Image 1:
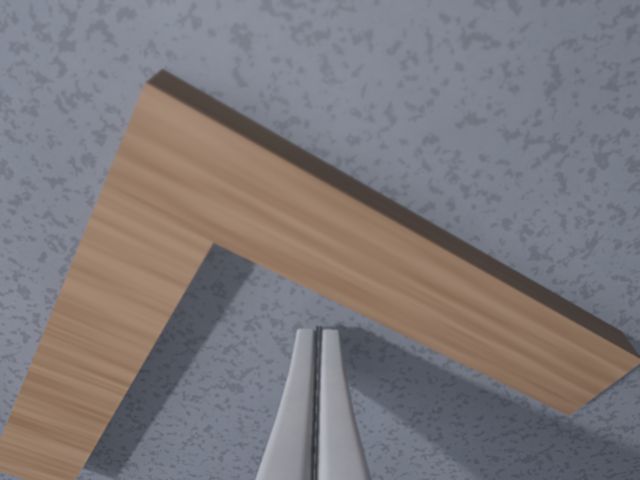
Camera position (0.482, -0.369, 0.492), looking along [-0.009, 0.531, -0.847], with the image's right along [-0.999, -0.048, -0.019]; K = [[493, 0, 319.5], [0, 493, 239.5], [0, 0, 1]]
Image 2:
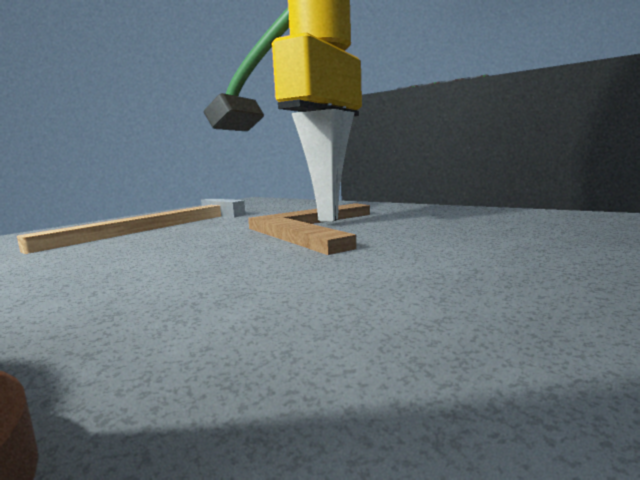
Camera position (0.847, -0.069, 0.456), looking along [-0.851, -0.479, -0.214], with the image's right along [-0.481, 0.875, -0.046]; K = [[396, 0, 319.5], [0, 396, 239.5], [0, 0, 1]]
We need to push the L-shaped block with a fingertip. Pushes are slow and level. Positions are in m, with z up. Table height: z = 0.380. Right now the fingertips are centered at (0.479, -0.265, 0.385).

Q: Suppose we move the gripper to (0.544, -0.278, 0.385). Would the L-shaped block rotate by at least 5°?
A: No
